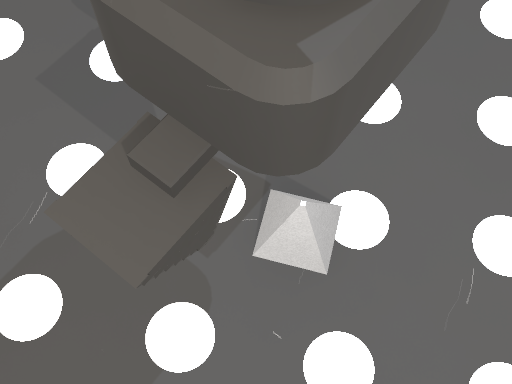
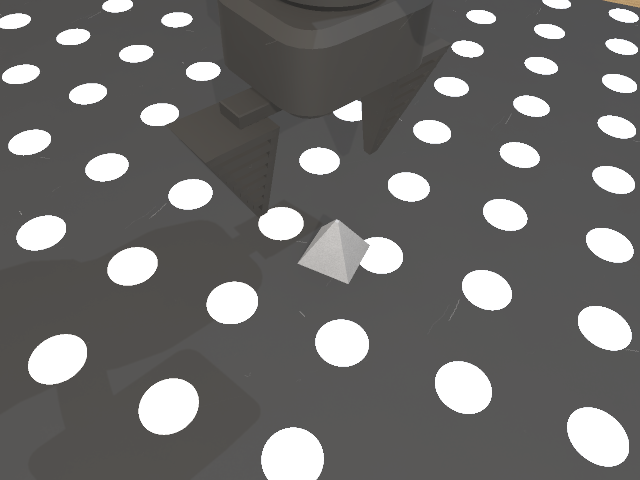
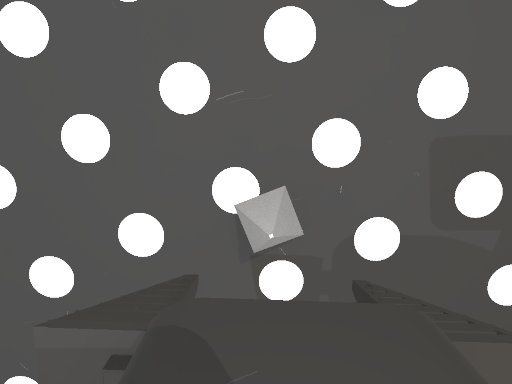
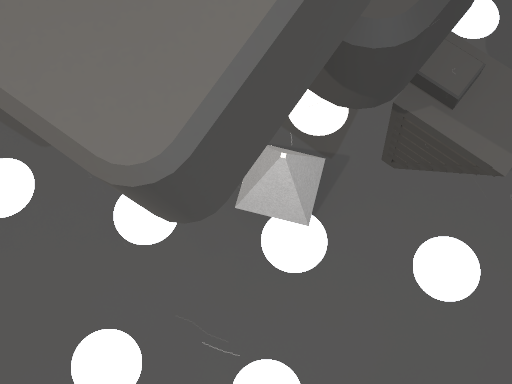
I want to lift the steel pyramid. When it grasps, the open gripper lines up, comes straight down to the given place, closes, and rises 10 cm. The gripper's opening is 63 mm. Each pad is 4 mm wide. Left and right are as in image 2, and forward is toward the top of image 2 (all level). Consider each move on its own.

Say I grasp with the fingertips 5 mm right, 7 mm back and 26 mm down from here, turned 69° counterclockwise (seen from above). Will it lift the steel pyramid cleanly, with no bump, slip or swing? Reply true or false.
false

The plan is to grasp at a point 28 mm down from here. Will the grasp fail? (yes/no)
yes
